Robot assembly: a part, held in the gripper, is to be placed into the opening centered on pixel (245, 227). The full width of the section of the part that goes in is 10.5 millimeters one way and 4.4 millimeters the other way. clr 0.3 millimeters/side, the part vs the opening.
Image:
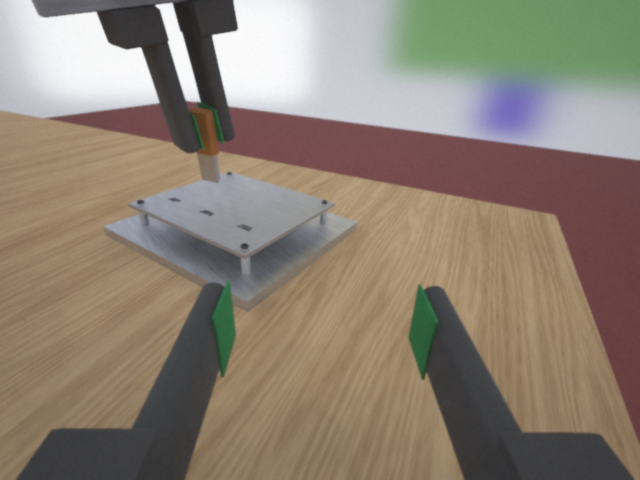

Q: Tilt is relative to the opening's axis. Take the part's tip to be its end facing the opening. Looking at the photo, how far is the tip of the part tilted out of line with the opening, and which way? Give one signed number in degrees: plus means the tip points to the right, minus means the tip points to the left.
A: 3.1°
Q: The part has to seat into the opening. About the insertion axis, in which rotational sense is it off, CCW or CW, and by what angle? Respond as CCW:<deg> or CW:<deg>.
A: CCW:13.9
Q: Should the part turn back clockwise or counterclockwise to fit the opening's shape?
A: clockwise
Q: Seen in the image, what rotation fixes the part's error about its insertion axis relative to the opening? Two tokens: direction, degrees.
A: clockwise 13.9
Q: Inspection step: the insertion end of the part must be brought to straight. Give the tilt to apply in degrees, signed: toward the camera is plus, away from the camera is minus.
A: 8.8°
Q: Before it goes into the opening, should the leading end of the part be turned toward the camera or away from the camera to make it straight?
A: toward
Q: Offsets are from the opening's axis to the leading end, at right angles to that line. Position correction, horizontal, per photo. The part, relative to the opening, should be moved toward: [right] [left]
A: Right
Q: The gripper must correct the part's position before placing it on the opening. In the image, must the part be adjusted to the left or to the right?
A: To the right
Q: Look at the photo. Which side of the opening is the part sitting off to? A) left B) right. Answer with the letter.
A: A
